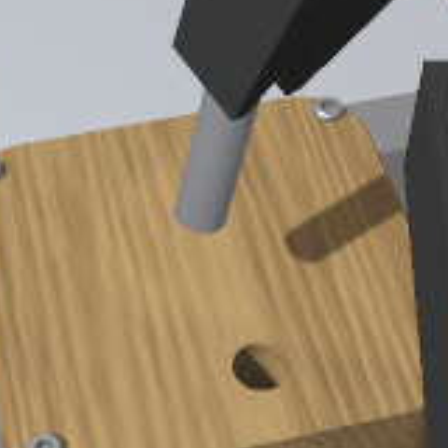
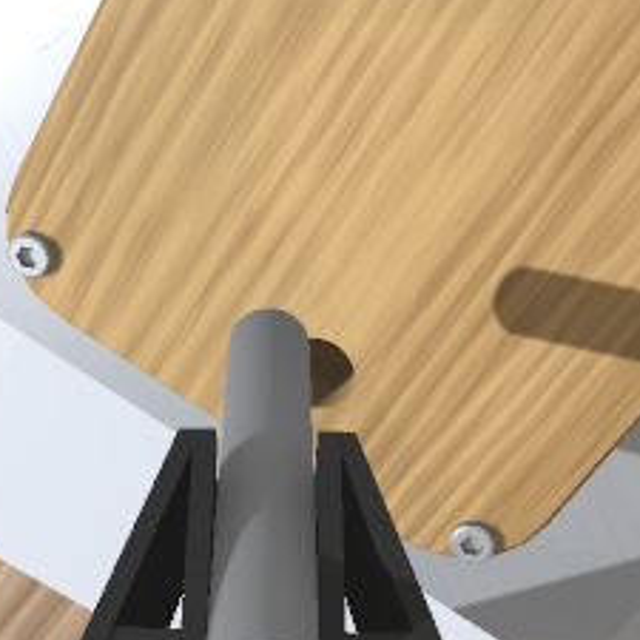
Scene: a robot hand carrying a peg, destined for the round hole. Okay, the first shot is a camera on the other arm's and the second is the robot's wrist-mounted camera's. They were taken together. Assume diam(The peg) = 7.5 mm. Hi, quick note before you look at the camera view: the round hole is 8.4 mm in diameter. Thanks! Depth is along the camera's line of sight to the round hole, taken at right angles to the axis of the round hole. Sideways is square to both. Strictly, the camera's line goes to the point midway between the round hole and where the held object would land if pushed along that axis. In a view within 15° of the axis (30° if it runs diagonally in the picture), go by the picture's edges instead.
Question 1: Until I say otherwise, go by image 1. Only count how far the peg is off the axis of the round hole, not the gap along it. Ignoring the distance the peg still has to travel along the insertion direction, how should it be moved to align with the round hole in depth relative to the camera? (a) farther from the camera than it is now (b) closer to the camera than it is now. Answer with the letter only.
b
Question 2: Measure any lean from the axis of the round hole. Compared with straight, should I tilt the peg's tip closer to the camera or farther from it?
Farther from the camera.
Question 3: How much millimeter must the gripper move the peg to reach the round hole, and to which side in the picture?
9.8 mm to the right
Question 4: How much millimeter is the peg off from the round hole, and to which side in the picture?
9.8 mm to the left
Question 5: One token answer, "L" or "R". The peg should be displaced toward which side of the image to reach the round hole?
R
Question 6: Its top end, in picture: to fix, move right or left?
left
